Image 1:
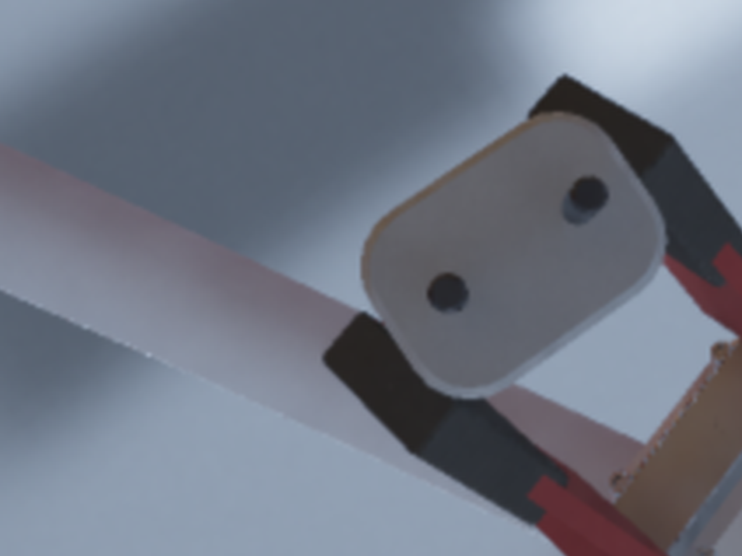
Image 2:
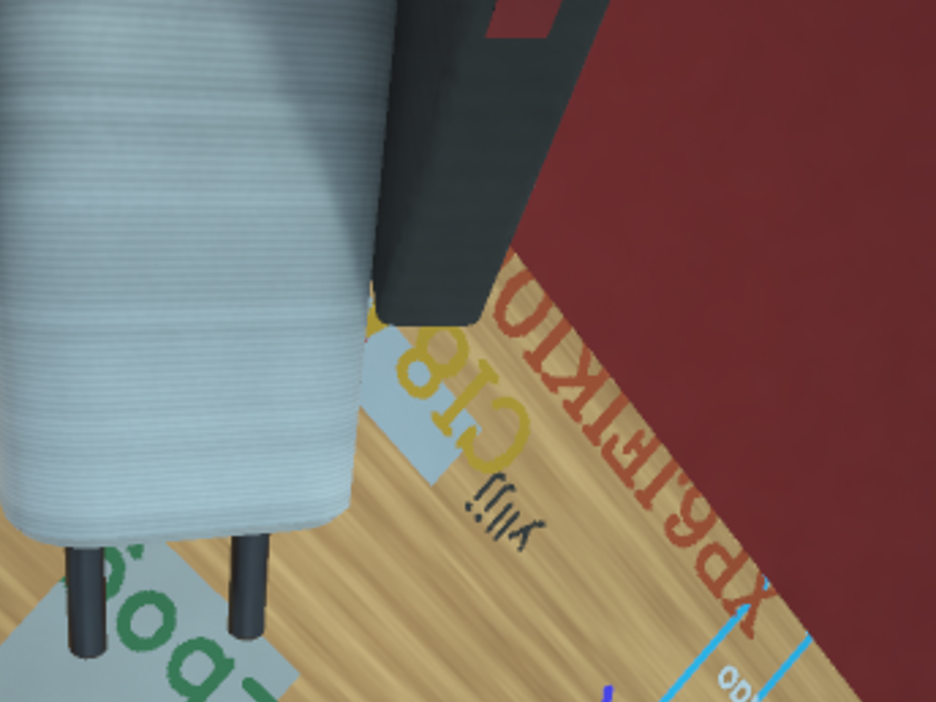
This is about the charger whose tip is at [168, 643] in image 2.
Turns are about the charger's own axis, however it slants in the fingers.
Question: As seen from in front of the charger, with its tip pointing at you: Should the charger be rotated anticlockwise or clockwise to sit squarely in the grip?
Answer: Anticlockwise
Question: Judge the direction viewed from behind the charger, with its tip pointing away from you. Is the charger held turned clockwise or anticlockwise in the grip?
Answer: Anticlockwise
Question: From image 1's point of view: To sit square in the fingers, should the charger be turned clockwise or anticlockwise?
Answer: Anticlockwise
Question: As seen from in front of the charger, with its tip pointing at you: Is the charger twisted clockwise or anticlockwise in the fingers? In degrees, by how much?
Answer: Clockwise, 16°
